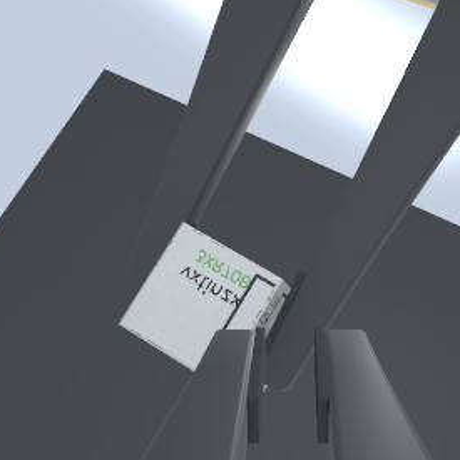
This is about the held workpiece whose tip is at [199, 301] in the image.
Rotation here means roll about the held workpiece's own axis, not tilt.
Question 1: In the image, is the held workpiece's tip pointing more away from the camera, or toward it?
Toward

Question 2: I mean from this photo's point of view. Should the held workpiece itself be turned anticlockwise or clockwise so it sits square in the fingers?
Anticlockwise

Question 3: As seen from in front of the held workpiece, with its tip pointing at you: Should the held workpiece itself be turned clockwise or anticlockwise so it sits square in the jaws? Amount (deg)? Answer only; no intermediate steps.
5 degrees anticlockwise
